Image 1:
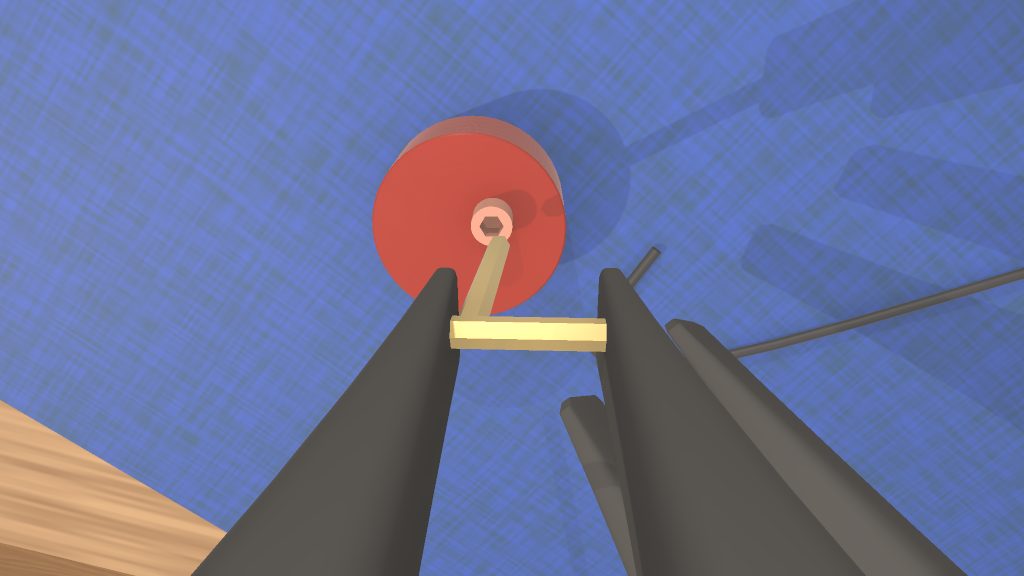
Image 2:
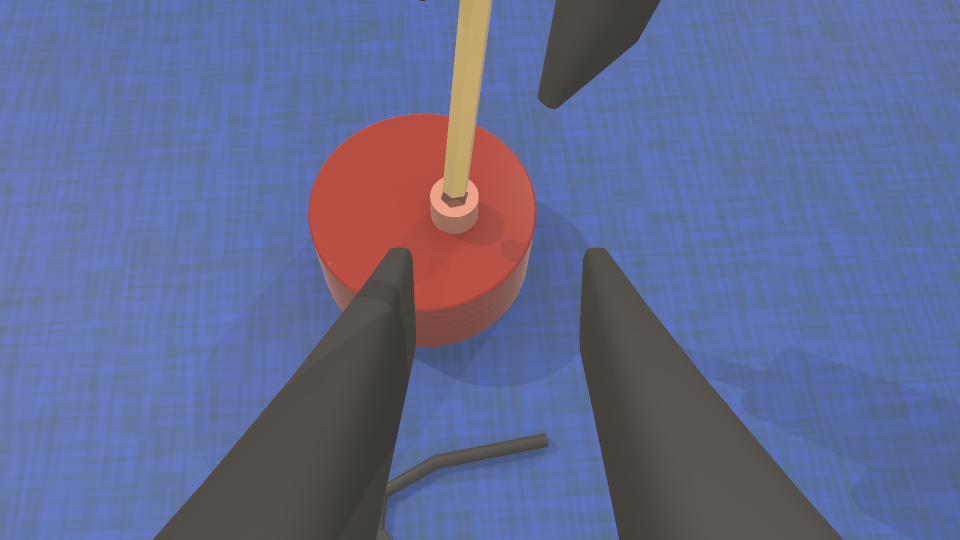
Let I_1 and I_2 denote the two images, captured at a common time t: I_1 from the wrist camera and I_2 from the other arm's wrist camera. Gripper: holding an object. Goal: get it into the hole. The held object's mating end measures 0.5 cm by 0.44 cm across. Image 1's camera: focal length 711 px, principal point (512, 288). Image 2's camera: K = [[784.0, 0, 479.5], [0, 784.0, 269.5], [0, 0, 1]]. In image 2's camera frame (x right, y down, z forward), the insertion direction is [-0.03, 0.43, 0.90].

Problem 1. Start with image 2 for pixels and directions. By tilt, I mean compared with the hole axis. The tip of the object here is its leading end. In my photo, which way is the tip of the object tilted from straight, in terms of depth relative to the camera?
Toward the camera

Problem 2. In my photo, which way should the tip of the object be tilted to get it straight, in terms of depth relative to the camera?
Away from the camera

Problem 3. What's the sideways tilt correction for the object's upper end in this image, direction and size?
Left, 4°

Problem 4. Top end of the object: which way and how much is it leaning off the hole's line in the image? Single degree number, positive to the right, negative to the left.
4°
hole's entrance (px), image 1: (491, 226)
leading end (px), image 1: (499, 244)
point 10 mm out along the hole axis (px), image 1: (489, 241)
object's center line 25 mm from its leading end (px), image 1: (489, 273)
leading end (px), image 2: (454, 189)
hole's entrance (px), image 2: (454, 196)
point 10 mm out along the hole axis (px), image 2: (454, 169)
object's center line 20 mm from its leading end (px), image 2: (463, 117)
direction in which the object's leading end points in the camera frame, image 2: [-0.10, 0.54, 0.84]
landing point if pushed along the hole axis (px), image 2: (454, 208)
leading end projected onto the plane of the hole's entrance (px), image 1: (500, 234)
